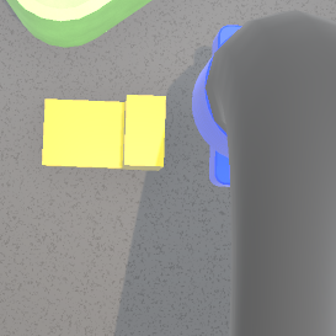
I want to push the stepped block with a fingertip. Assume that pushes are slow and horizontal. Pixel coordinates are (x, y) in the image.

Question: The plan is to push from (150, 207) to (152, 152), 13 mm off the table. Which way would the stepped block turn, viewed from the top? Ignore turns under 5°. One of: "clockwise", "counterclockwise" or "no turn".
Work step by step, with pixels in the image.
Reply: In the image, it goes mostly up.
The center of mass is at (121, 134).
The push's line passes right of the center of mass.
Pushing up, right of the center of mass, turns it counterclockwise.
Answer: counterclockwise
